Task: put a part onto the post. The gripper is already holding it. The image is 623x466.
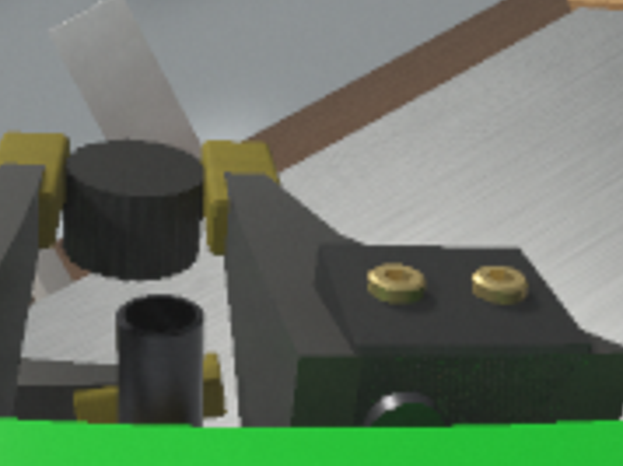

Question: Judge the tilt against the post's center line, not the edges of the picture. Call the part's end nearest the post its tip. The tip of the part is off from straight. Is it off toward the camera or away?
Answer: away
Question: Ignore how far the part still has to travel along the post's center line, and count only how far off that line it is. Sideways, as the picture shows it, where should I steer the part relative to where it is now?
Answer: Further right
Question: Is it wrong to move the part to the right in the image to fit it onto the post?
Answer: No
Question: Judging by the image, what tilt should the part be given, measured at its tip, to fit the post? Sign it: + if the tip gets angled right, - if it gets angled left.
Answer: 4°
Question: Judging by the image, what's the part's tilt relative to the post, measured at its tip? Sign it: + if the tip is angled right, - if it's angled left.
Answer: -4°
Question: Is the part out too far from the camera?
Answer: Yes
